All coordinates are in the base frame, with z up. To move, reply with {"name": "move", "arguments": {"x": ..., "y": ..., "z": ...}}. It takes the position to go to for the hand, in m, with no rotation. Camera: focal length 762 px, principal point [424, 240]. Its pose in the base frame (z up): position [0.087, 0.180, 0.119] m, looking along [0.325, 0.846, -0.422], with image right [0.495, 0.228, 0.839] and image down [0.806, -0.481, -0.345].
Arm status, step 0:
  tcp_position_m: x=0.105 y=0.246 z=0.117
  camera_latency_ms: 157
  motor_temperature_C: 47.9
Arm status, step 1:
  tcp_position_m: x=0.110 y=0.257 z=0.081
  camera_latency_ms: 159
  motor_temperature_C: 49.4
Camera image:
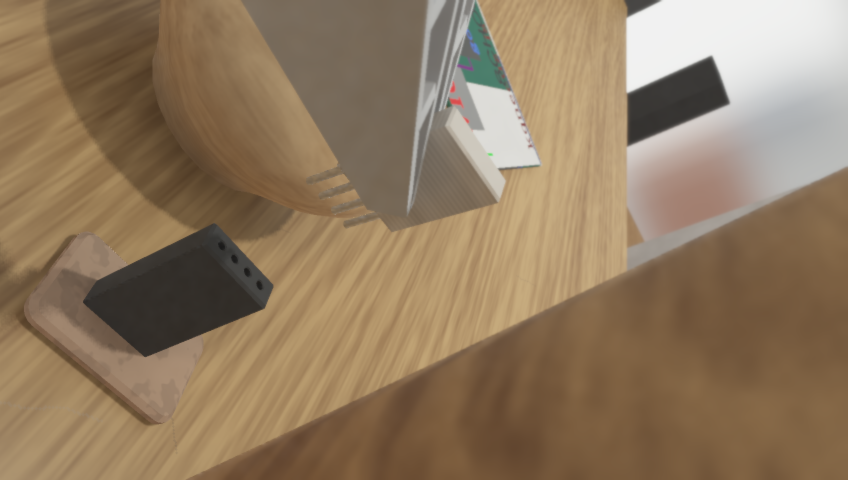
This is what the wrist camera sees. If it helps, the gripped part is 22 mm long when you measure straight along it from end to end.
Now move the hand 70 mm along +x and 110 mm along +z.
{"name": "move", "arguments": {"x": 0.180, "y": 0.257, "z": 0.191}}
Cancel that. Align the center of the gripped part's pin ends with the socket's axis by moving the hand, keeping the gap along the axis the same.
{"name": "move", "arguments": {"x": 0.112, "y": 0.255, "z": 0.081}}
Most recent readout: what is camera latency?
159 ms
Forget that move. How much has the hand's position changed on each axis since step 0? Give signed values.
x=0.005 y=0.011 z=-0.036
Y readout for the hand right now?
0.257 m
